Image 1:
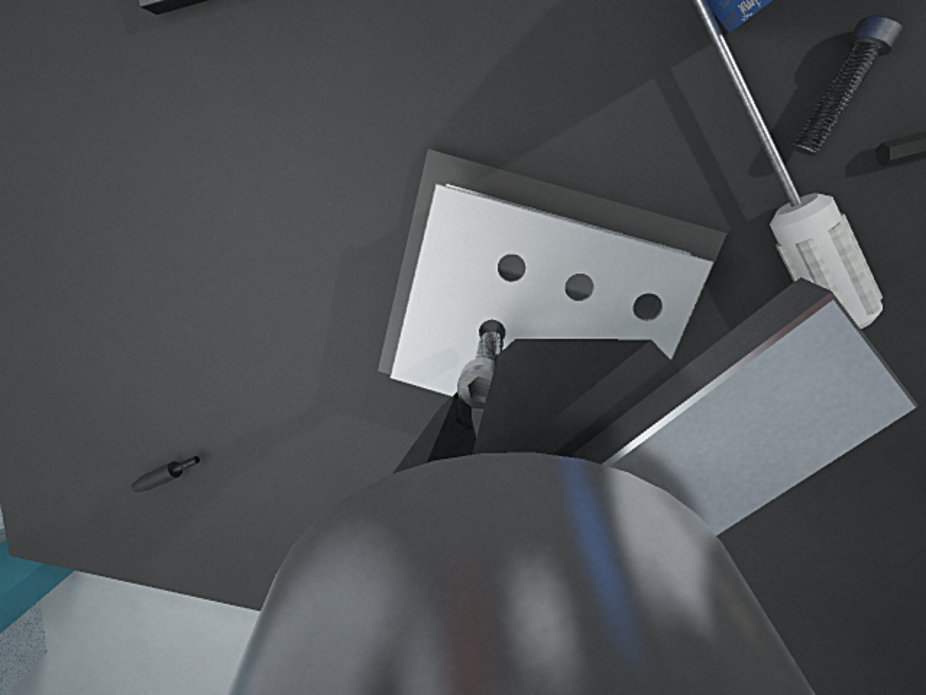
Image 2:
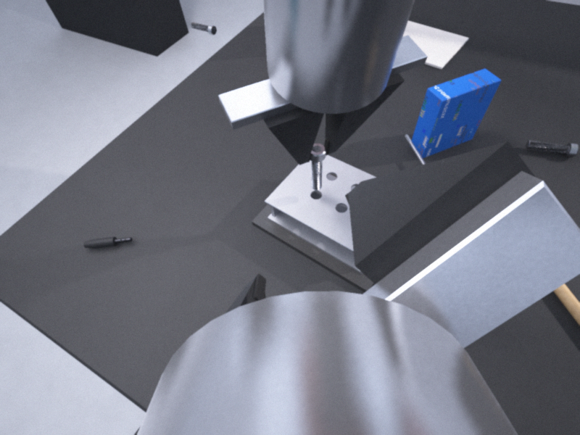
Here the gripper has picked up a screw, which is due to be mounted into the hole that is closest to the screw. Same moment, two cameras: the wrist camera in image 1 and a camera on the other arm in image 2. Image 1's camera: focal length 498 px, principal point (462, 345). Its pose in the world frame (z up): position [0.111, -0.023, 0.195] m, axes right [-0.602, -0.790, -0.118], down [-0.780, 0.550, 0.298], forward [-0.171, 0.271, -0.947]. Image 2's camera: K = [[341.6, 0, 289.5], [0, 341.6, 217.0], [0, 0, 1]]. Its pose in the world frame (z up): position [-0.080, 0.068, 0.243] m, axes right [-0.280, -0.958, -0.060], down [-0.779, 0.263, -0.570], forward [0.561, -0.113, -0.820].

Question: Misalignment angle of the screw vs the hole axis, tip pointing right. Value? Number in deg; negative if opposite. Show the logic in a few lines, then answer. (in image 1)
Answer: Tip at (491, 343)
30 mm back along its center line: (484, 376)
If it were straight, that would be at (484, 376)
The difference has a component of 0.0 px right
At about 3.76 px/mm, that's 0.0 / 3.76 = 0.0 mm
Its tail end leans asin(0.0 / 30) = 0° that way
Final answer: 0
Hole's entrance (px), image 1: (492, 332)
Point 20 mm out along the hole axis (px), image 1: (488, 350)
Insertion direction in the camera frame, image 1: [0.12, -0.30, 0.95]
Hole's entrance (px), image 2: (316, 194)
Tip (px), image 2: (316, 186)
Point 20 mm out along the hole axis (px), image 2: (316, 178)
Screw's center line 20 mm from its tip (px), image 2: (316, 168)
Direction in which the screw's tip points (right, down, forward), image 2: [0.06, 0.57, 0.82]
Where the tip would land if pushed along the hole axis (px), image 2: (316, 195)
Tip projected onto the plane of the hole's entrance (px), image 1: (493, 333)
